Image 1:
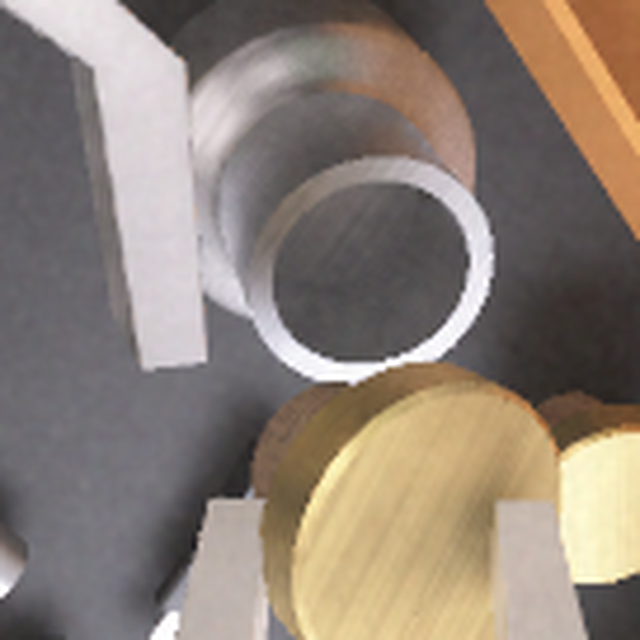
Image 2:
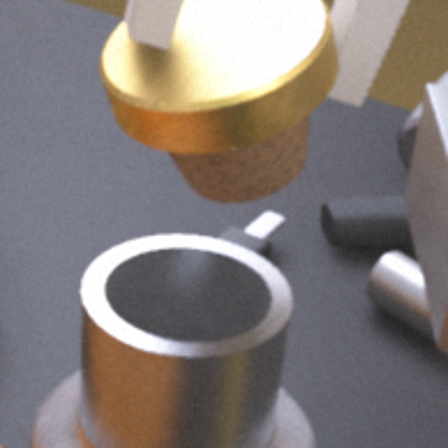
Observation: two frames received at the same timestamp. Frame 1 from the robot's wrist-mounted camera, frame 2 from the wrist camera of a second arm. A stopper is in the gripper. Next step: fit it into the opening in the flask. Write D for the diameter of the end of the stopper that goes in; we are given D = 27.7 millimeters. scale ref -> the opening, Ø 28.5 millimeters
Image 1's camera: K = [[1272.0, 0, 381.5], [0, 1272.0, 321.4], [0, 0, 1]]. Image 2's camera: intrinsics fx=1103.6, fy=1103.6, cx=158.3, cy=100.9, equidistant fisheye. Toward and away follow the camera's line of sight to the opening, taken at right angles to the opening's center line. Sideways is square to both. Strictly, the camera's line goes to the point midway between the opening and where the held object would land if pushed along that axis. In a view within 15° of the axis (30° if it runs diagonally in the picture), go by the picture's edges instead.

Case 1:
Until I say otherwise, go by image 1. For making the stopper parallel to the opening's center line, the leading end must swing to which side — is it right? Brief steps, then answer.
Leading end at (325, 459)
20 mm back along its center line: (408, 518)
If it were straight, that would be at (361, 552)
The difference has a component of 56.6 px right
At about 8.27 px/mm, that's 56.6 / 8.27 = 6.8 mm
Its tail end leans asin(6.8 / 20) = 20° that way, so its leading end points left
Final answer: Yes

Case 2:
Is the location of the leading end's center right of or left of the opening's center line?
Left

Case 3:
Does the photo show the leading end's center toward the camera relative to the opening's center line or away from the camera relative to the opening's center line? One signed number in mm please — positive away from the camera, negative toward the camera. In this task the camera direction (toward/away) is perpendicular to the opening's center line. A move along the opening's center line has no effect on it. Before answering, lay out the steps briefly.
Image 1: leading end at (325, 459), opening at (372, 276)
Image 2: leading end at (246, 161), opening at (187, 291)
Let g be the gap along the axis, d the offset away from image 1's camera, and s the offset to the right in image 1
s ≈ -16.5 mm
In image 1 it looks 18.2 mm out along the axis: 0.51 g + 0.86 d + 0.08 s = 18.2
In image 2 it looks 23.7 mm out along the axis: 0.82 g + 0.5 d - 0.26 s = 23.7
Solving: g = 15.4 mm, d = 13.6 mm
Final answer: 13.6

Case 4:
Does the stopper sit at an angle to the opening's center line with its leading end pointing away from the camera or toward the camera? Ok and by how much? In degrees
2° away
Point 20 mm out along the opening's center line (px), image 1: (412, 346)
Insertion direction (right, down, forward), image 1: [-0.26, -0.47, 0.84]
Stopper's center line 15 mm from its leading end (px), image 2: (228, 93)
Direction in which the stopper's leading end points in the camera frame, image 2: [0.25, 0.80, 0.55]
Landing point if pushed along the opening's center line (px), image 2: (238, 233)
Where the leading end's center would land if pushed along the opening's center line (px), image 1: (302, 400)

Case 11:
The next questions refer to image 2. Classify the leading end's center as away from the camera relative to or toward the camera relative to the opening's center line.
Away
